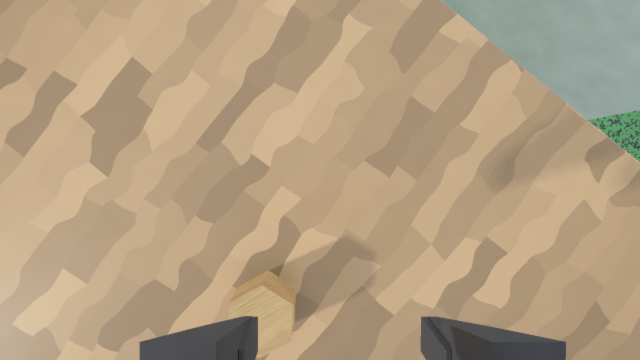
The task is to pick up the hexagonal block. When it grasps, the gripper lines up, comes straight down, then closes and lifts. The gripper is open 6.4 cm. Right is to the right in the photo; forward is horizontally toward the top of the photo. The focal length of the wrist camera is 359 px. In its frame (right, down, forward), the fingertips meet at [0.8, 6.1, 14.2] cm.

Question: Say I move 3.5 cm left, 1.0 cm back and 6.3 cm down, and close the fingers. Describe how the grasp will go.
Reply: It's held firmly, and lifts cleanly.

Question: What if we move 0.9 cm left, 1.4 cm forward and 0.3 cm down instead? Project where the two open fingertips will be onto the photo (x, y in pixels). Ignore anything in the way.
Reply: [236, 294] and [396, 294]

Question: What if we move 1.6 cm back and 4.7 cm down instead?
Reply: [272, 324] and [394, 324]
